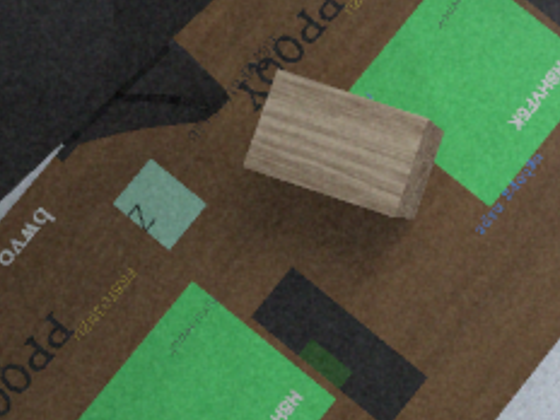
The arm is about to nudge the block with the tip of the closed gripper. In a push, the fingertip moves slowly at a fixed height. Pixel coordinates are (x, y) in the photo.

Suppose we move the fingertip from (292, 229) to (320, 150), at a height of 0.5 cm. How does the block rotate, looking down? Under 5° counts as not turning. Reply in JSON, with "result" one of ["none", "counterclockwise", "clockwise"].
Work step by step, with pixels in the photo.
In the photo, it goes mostly up.
The center of mass is at (350, 148). Projected to the push's height, it's at (360, 152).
The push's line passes left of the center of mass.
Pushing up, left of the center of mass, turns it clockwise.
Answer: {"result": "clockwise"}
